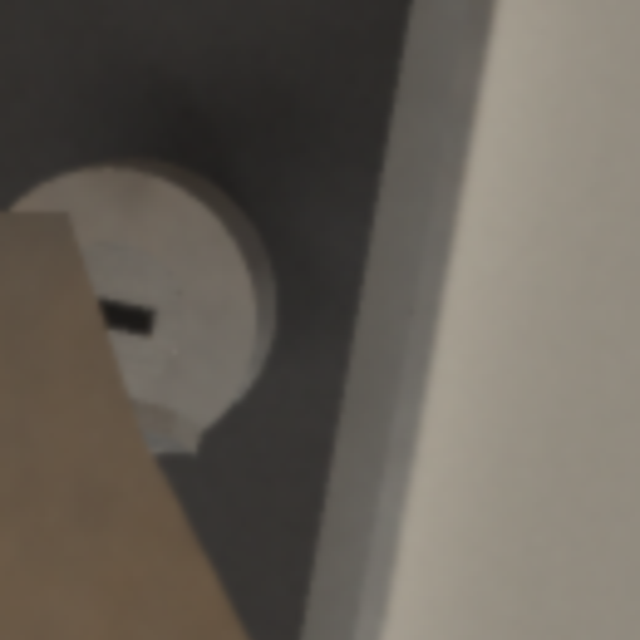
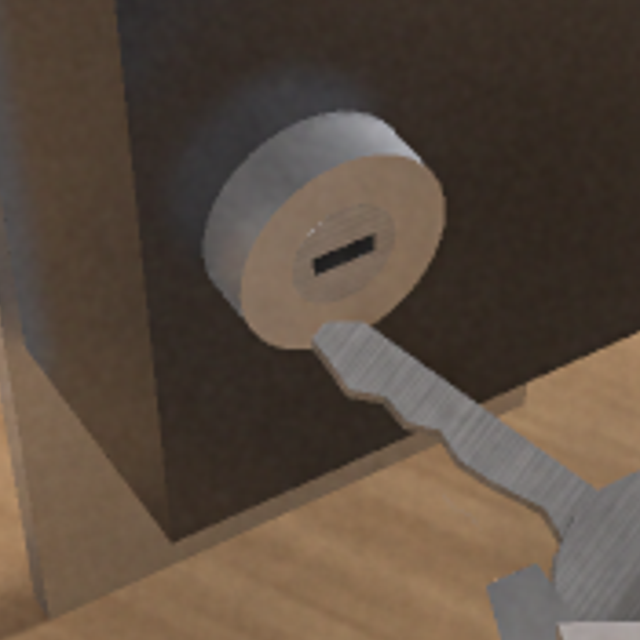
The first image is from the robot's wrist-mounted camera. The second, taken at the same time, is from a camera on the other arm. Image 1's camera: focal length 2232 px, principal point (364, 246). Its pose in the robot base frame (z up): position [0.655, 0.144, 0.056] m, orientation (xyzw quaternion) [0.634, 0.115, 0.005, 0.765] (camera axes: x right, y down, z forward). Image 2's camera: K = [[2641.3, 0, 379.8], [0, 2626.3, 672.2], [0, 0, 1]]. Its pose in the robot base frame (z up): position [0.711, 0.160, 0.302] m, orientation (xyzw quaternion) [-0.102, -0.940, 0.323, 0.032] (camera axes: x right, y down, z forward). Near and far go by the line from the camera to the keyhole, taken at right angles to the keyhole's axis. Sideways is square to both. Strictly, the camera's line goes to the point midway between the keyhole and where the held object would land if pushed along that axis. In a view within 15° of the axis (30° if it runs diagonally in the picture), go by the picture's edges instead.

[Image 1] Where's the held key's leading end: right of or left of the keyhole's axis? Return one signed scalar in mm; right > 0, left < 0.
10.6
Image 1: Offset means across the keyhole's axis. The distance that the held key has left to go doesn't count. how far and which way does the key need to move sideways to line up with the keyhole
10.6 mm left
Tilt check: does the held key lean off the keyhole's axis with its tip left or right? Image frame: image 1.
right
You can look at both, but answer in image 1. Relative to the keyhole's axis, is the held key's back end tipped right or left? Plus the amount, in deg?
left, 22 deg
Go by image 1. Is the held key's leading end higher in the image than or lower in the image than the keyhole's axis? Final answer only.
lower
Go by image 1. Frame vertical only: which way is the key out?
Toward the bottom
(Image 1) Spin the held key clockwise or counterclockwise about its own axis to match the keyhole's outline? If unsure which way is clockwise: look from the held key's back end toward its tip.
clockwise
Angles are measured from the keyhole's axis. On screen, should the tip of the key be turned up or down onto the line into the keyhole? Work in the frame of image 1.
up
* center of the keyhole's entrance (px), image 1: (112, 315)
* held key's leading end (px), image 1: (187, 440)
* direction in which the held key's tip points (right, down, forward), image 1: [0.51, 0.30, 0.81]
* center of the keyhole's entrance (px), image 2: (344, 254)
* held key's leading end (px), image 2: (317, 334)
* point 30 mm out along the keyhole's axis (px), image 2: (491, 422)
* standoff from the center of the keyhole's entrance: 14.3 mm
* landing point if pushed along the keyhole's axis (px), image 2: (249, 254)
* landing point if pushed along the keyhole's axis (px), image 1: (228, 404)
